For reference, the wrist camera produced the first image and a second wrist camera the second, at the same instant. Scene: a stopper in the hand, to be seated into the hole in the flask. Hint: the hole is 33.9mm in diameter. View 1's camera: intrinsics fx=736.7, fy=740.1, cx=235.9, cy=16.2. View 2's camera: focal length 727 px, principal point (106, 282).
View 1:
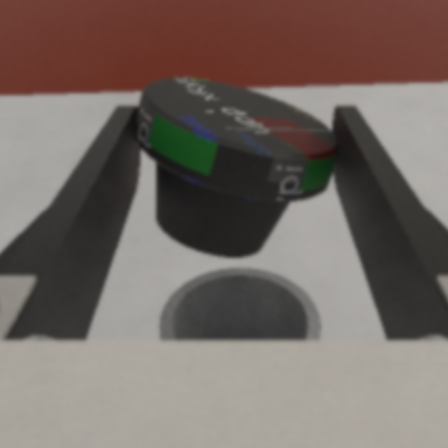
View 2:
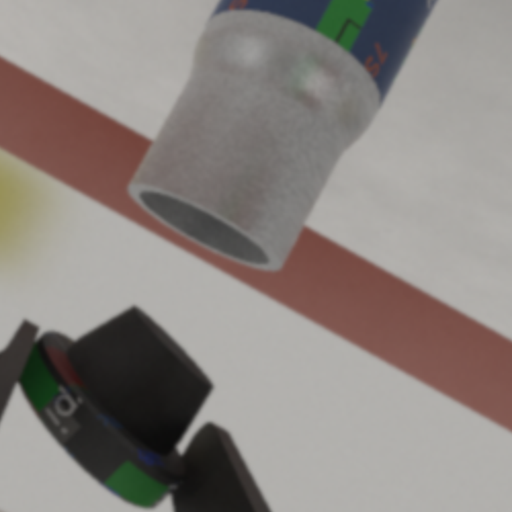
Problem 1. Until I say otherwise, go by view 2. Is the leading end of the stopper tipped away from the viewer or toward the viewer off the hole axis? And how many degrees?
8° toward
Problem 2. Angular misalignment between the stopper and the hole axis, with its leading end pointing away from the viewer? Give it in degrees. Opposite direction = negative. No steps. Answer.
-8
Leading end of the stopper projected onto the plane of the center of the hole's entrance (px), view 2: (229, 243)
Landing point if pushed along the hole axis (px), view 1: (211, 320)
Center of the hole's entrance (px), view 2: (202, 228)
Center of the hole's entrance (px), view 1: (240, 320)
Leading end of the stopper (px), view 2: (173, 345)
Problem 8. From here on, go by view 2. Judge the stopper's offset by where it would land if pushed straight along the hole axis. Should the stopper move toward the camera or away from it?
toward
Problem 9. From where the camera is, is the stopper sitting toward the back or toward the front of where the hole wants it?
back
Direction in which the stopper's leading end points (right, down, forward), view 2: [0.70, -0.70, -0.09]
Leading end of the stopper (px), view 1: (209, 228)
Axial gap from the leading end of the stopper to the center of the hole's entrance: 27.2 mm
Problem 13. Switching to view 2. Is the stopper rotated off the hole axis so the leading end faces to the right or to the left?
Right
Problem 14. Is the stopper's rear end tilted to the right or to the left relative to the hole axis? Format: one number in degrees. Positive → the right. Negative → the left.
-17
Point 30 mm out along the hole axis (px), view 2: (141, 341)
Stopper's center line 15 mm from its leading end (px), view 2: (127, 390)
